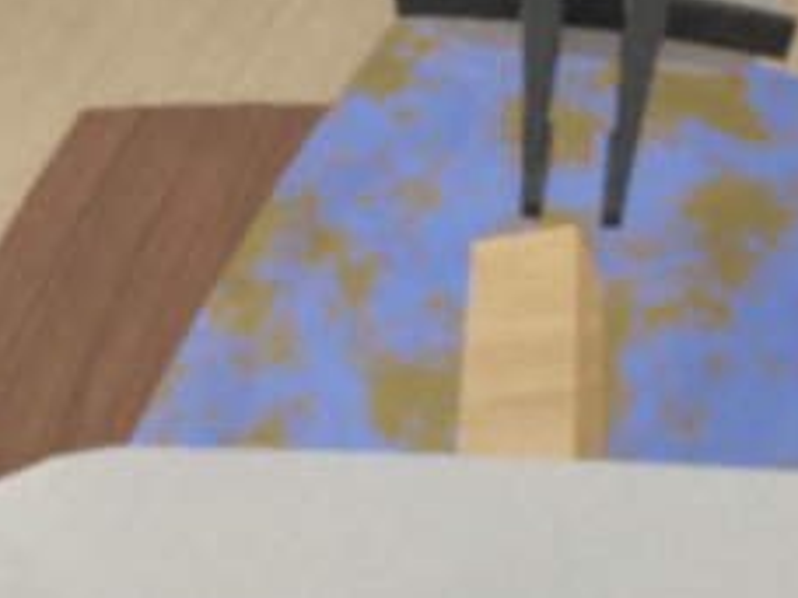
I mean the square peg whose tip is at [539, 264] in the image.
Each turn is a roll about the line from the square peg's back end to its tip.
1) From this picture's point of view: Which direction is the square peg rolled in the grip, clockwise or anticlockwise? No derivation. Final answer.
anticlockwise

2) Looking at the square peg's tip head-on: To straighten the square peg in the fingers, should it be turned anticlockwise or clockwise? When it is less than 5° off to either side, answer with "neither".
anticlockwise
